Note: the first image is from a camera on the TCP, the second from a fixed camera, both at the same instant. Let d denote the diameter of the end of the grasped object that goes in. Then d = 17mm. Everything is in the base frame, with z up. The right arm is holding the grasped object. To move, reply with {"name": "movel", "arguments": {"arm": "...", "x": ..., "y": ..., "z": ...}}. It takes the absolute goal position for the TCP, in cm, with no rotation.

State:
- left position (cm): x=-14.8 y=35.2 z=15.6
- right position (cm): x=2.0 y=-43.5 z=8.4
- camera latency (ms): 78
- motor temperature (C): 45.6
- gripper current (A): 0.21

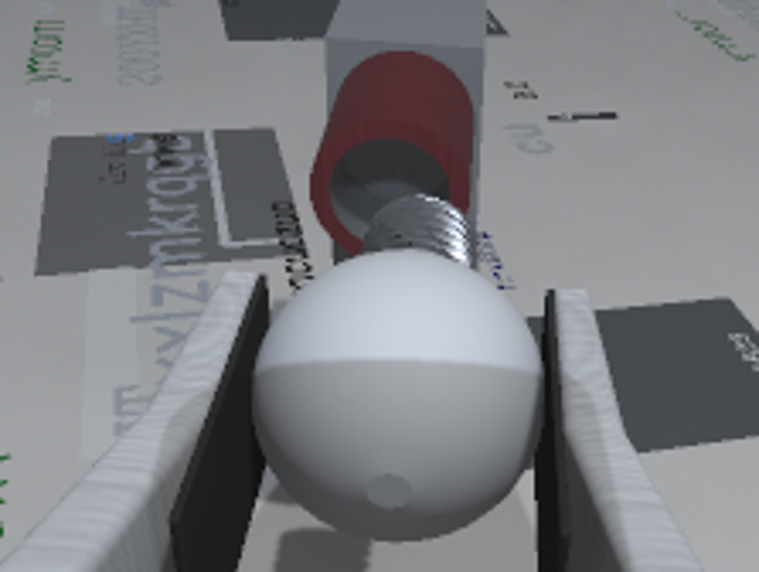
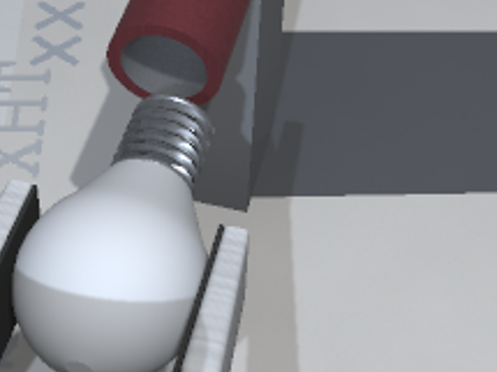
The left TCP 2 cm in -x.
{"name": "movel", "arguments": {"arm": "left", "x": -16.8, "y": 35.2, "z": 15.6}}
